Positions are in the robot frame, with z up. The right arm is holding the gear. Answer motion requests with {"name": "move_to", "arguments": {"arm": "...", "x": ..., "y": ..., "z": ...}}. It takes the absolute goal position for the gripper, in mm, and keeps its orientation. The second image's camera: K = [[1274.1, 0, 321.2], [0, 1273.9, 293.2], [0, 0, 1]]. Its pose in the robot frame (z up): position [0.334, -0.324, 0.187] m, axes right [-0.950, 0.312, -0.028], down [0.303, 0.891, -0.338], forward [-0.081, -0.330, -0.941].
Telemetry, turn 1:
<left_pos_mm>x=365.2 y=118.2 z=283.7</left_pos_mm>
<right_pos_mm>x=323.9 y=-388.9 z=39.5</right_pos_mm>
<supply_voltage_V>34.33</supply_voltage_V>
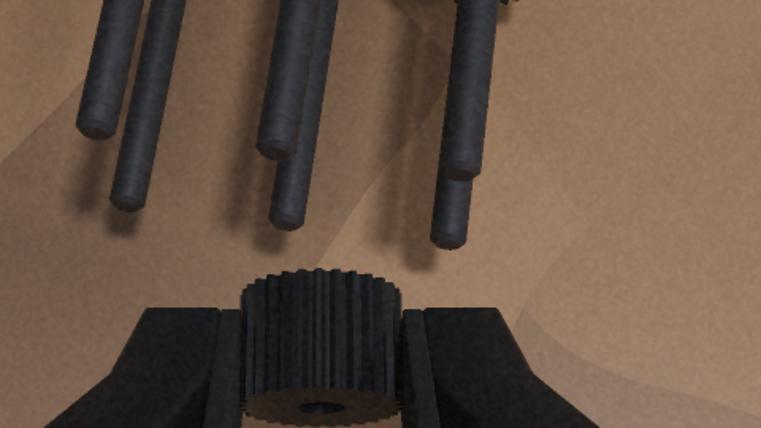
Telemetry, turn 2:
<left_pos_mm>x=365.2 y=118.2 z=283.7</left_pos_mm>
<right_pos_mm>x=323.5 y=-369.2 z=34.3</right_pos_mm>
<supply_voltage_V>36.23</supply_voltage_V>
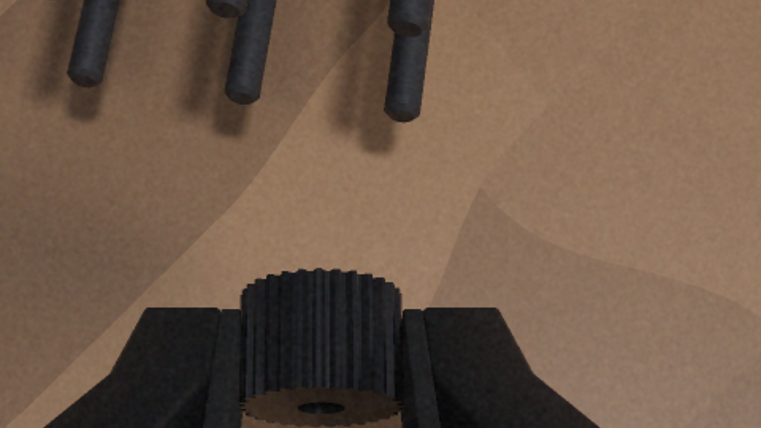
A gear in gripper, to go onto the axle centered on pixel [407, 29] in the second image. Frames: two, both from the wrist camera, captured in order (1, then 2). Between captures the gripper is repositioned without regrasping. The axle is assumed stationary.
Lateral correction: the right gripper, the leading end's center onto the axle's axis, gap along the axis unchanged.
{"name": "move_to", "arguments": {"arm": "right", "x": 317.7, "y": -366.4, "z": 39.4}}
